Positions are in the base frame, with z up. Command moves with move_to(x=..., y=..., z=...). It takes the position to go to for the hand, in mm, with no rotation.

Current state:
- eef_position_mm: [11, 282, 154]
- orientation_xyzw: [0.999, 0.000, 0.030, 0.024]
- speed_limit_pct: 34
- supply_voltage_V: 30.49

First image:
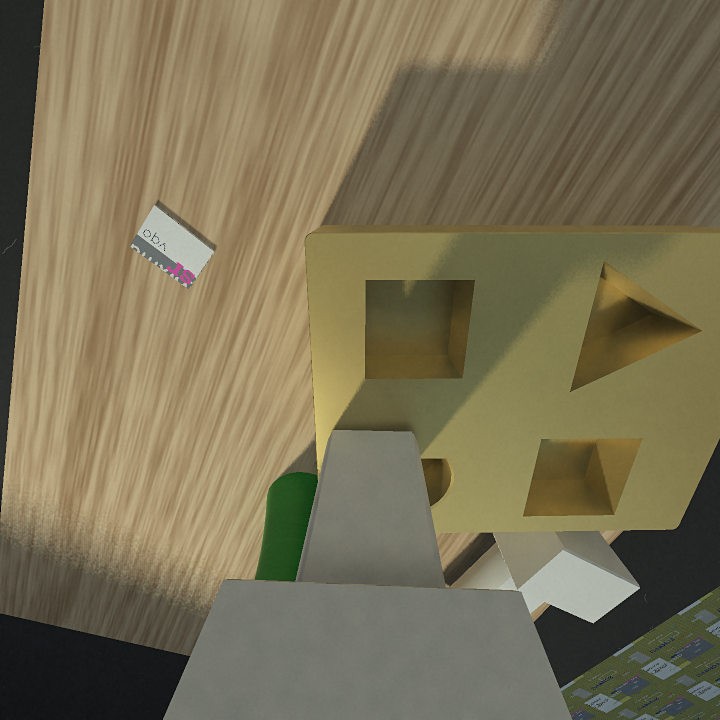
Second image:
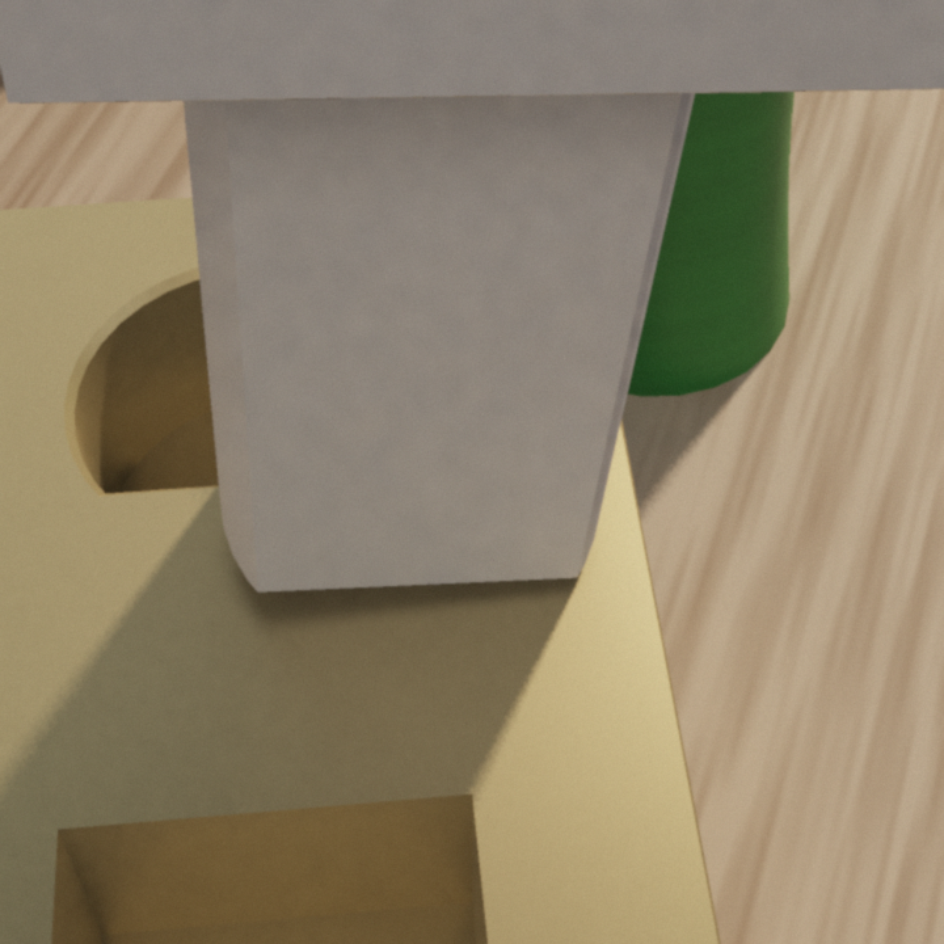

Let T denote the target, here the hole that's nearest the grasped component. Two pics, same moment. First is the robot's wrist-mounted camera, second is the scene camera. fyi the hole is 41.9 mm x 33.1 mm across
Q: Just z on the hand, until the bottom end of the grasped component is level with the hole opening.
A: move_to(x=11, y=282, z=151)

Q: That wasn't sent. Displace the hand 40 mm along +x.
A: move_to(x=51, y=282, z=154)
